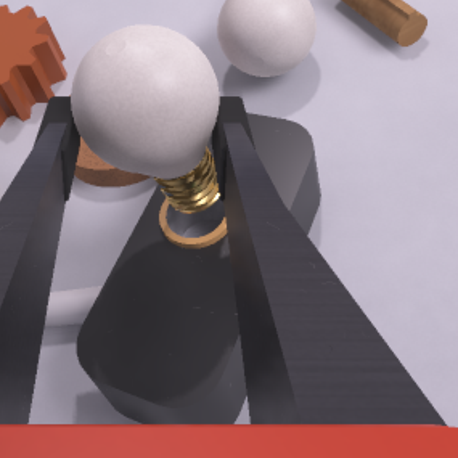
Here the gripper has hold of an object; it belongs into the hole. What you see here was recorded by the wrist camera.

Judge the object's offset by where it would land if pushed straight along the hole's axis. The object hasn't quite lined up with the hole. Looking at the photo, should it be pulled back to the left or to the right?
It should be pulled back to the left.

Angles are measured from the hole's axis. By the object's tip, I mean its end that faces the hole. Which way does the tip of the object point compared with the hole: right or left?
Right

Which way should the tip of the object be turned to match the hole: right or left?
Left

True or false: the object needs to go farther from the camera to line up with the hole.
False

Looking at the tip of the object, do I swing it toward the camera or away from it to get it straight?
Away

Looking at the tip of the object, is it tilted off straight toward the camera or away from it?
Toward
